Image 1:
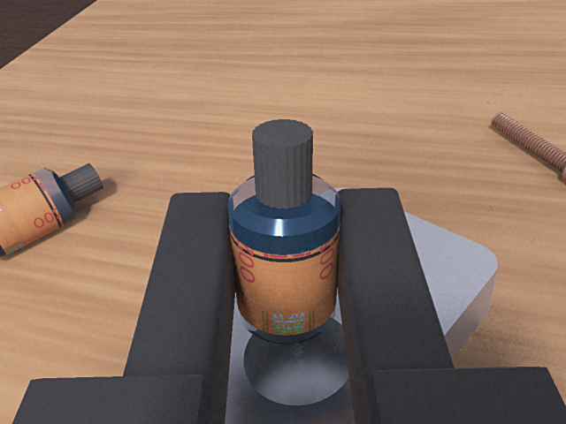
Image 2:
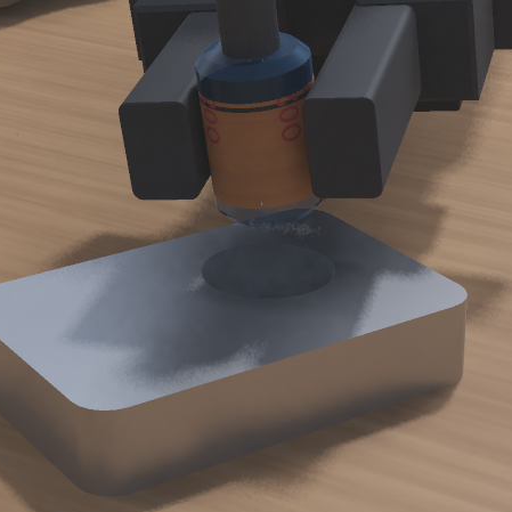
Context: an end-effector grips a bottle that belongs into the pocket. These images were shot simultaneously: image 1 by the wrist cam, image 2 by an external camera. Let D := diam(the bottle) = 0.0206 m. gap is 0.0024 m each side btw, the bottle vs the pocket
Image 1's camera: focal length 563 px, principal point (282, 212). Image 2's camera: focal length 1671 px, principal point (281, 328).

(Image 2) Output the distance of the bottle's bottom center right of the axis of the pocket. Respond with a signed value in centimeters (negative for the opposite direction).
0.09

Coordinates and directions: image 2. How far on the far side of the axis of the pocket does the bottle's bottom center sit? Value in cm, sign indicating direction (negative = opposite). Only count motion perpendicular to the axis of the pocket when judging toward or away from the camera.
-0.13

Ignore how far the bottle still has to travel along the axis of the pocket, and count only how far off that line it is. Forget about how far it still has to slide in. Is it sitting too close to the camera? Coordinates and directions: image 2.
Yes

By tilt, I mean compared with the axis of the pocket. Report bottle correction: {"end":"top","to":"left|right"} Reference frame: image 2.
{"end":"top","to":"right"}
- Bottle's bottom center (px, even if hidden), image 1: (287, 313)
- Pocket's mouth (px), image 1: (298, 354)
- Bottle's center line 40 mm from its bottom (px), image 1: (282, 147)
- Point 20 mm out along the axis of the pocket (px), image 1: (289, 296)
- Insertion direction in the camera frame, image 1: [0.12, 0.75, 0.65]
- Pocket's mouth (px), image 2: (268, 269)
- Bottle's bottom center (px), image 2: (272, 206)
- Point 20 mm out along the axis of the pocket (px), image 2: (267, 170)
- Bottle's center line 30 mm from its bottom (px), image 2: (251, 52)
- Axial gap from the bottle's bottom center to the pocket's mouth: 1.35 cm
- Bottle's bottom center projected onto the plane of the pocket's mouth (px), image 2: (272, 272)
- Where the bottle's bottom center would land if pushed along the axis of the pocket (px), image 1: (293, 350)
